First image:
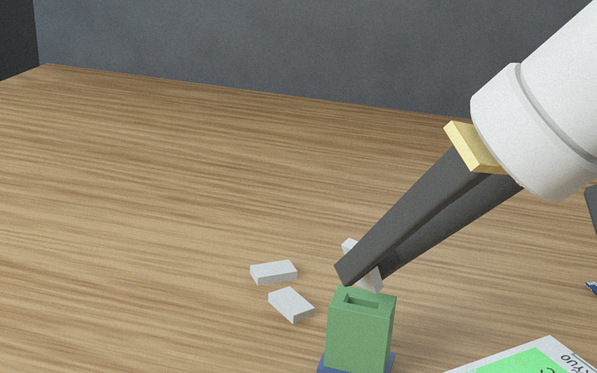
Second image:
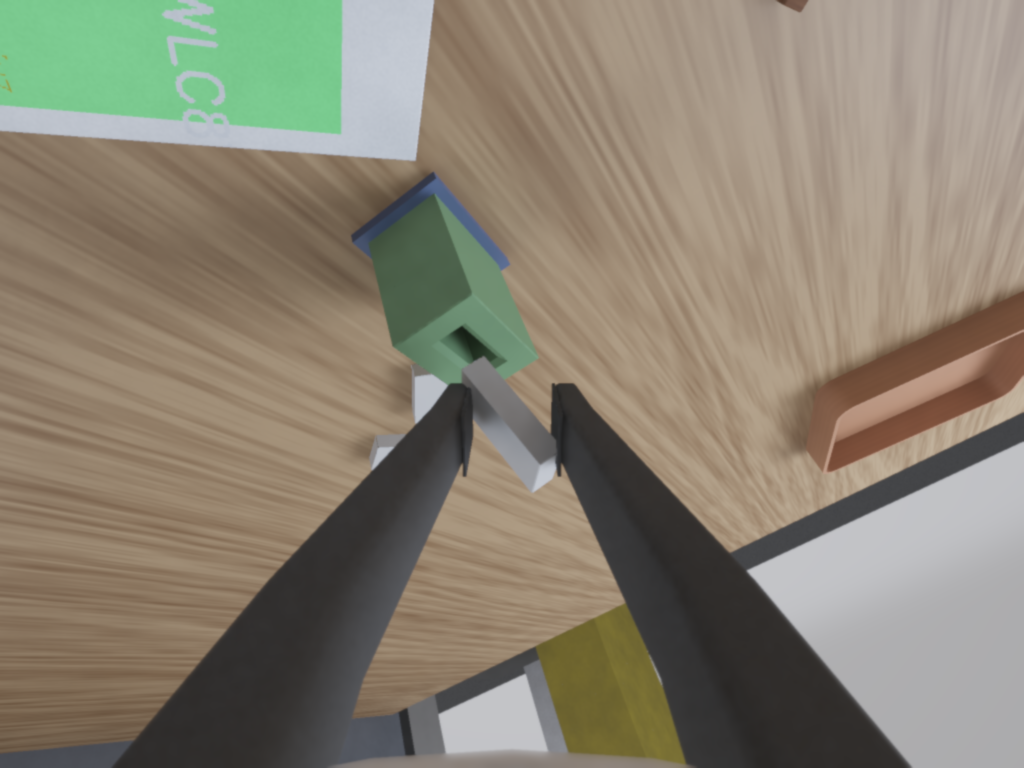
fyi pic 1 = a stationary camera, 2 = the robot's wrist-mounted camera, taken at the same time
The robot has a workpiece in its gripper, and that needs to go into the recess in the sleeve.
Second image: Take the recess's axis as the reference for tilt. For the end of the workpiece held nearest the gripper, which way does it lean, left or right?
right
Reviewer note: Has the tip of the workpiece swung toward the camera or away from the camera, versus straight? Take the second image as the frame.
The tip has swung 11° toward the camera.
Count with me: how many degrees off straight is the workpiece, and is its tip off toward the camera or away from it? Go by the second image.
11 degrees, toward the camera.
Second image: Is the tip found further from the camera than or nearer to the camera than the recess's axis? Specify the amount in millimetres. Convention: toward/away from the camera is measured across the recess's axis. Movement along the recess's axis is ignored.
Nearer, 2 mm
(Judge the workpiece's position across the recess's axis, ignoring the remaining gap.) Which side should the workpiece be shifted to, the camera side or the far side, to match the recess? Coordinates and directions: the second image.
The far side, 2 mm.
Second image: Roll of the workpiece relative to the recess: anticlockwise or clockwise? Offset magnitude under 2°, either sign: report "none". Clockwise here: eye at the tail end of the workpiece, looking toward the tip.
Clockwise
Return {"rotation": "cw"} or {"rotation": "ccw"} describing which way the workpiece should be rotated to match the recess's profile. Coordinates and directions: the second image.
{"rotation": "ccw"}
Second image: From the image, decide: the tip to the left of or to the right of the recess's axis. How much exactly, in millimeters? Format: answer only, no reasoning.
Left, 2 mm
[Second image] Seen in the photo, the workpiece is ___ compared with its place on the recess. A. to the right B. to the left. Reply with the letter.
B
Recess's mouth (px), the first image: [363, 300]
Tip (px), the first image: [369, 285]
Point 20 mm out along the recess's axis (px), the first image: [366, 270]
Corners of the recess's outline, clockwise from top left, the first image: [349, 294], [379, 300], [377, 307], [346, 300]
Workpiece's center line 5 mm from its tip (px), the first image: [367, 279]
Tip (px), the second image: [471, 381]
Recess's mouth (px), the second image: [471, 353]
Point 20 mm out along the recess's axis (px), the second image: [491, 413]
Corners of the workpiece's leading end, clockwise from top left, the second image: [460, 368], [483, 355], [481, 392], [461, 404]
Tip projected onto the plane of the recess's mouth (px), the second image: [462, 352]
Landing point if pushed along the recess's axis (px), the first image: [367, 300]
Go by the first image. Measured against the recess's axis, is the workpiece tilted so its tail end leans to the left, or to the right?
Left
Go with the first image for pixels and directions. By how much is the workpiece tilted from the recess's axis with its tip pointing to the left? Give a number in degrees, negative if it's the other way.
-18
